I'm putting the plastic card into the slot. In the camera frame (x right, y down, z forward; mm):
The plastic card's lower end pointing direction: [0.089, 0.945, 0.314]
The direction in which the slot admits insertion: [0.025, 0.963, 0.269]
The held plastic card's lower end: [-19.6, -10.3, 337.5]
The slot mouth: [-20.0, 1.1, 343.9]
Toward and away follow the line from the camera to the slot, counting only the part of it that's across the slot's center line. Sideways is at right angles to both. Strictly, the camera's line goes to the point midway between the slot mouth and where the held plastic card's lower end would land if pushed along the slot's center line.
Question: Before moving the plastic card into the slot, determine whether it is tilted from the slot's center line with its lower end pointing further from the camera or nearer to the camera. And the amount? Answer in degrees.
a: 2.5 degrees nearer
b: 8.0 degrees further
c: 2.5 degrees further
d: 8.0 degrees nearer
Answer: c
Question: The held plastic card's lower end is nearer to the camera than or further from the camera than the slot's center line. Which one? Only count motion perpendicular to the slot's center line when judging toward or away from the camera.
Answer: Nearer
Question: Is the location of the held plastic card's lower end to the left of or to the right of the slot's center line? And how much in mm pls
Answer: 0.5 mm right
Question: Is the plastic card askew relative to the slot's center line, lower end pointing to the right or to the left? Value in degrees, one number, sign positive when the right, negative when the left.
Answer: +3.8
